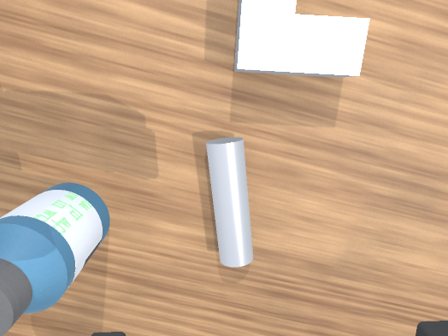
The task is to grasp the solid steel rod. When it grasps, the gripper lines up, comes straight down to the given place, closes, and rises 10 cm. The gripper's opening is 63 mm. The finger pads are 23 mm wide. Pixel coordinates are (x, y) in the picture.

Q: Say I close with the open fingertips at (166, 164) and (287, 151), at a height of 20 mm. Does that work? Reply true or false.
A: false
